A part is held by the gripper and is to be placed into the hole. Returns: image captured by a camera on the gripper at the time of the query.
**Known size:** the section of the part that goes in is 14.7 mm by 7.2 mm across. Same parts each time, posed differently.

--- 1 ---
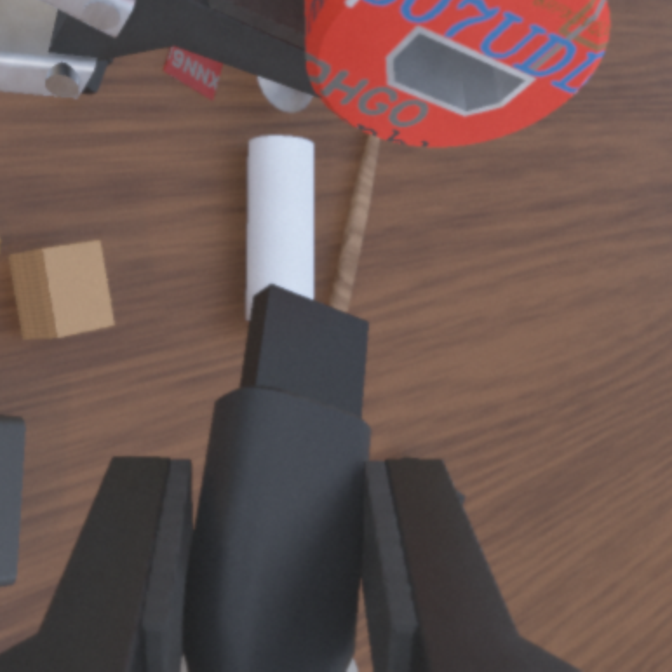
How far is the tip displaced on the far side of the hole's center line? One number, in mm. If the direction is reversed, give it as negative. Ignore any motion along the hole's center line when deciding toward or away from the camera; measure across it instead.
21.8
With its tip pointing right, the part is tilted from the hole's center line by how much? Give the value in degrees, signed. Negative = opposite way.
7
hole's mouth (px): [452, 77]
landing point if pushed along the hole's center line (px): [304, 194]
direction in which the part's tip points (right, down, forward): [0.12, -0.86, 0.50]

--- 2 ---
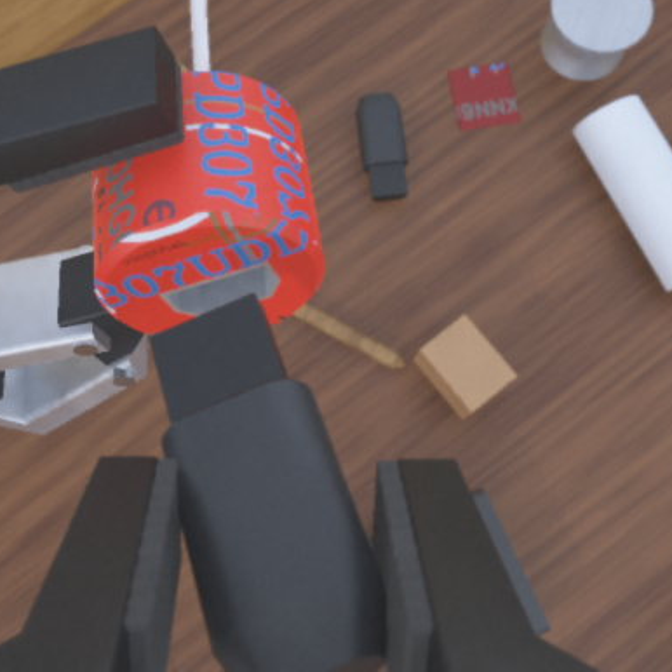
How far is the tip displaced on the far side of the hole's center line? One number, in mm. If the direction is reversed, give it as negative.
-11.4
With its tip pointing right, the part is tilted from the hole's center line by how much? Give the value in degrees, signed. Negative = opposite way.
-10
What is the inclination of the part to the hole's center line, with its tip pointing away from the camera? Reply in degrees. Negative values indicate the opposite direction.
4
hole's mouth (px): [224, 292]
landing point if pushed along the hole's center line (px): [202, 251]
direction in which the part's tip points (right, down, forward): [-0.29, -0.75, 0.59]

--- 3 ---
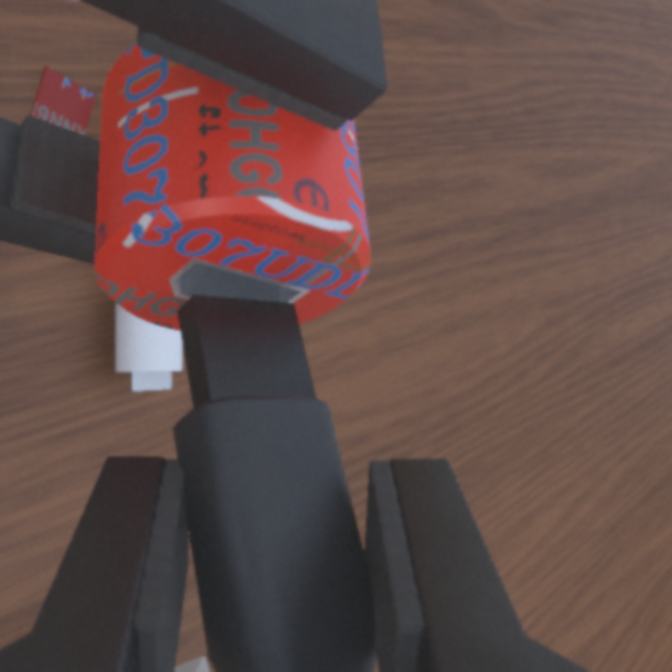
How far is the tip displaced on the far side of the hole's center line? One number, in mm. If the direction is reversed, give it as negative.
2.6
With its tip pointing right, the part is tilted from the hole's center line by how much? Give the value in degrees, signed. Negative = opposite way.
-8
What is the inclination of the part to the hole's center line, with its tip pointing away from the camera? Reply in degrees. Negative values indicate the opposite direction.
-2
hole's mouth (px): [233, 290]
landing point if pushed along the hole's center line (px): [230, 300]
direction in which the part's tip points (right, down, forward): [-0.20, -0.87, 0.46]
